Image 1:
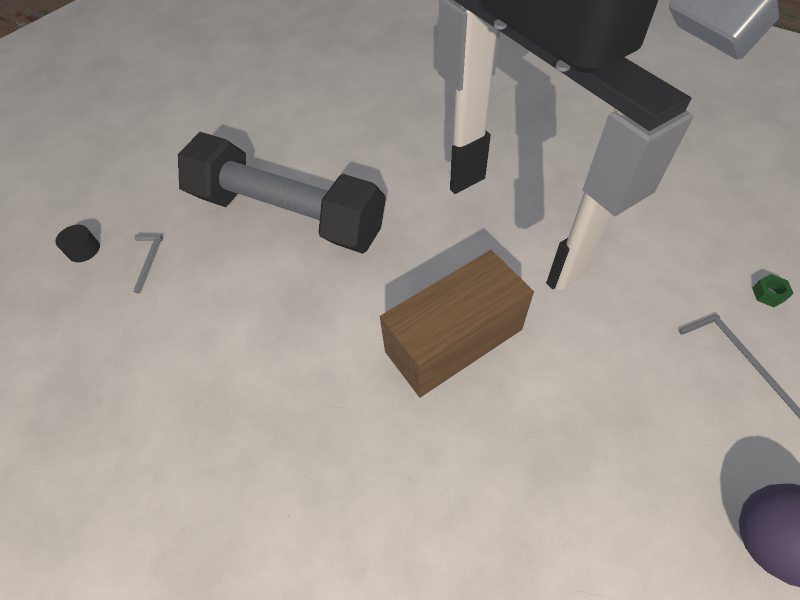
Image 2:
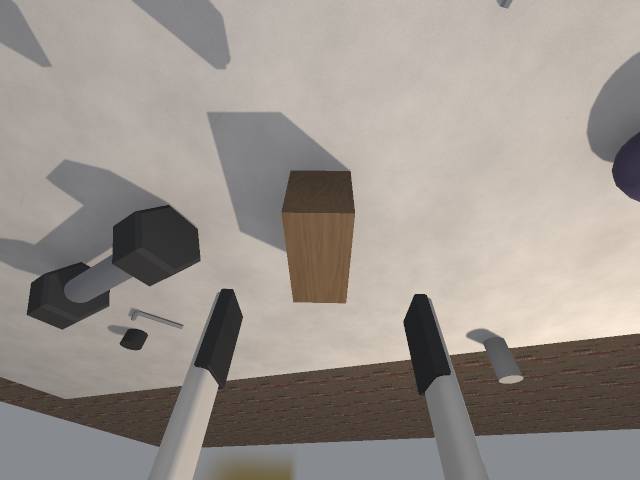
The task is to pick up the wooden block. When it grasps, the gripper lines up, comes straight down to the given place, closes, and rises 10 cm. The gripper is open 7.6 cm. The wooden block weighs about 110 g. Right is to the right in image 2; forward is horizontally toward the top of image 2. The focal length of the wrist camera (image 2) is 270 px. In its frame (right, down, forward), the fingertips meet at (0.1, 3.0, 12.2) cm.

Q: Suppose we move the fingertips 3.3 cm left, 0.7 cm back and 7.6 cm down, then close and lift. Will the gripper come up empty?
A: Yes.

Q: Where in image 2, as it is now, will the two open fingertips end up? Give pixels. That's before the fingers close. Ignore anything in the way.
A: (220, 212) and (332, 214)
